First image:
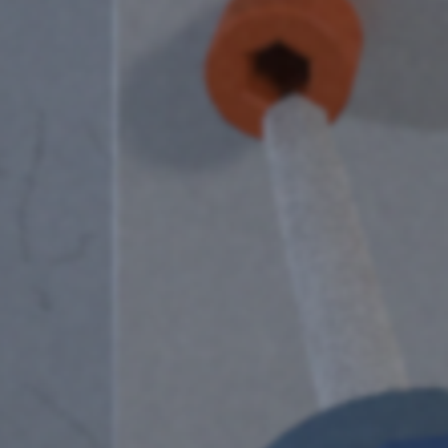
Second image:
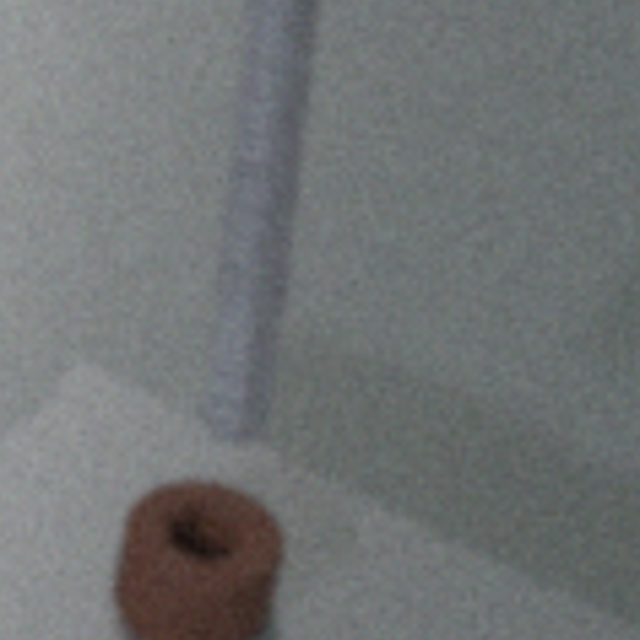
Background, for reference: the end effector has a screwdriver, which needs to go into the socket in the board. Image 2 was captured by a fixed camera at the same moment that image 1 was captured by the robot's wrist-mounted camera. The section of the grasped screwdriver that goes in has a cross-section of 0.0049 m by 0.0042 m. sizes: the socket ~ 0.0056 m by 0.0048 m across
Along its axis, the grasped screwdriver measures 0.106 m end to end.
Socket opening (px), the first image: [277, 77]
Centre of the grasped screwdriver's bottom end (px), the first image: [293, 125]
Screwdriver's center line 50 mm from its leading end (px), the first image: [368, 413]
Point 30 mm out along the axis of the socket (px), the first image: [211, 276]
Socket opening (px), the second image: [205, 532]
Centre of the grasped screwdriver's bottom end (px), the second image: [235, 431]
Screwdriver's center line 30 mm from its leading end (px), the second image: [278, 45]
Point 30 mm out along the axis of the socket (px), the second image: [270, 218]
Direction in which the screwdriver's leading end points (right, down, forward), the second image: [-0.03, 0.89, 0.46]
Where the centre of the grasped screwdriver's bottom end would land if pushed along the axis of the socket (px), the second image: [218, 512]
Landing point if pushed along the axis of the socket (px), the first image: [308, 77]
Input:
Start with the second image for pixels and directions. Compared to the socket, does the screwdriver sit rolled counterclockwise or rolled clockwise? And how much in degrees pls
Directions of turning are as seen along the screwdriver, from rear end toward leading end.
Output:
0°
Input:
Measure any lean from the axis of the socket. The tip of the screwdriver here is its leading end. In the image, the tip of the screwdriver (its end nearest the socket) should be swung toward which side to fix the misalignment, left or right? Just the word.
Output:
left
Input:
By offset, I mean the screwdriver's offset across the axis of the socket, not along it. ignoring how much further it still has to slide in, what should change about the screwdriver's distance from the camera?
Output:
make it closer
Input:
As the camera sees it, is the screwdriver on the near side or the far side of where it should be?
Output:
the far side
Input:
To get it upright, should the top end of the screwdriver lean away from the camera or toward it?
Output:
toward
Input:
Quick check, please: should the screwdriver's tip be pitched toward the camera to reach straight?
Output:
No
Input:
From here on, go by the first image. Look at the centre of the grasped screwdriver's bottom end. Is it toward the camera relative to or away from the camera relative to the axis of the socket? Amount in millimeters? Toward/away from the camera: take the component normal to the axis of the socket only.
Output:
Toward, 0.8 mm
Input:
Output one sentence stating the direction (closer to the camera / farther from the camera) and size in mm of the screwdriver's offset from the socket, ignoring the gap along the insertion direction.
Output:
The screwdriver is 0.8 mm closer to the camera.
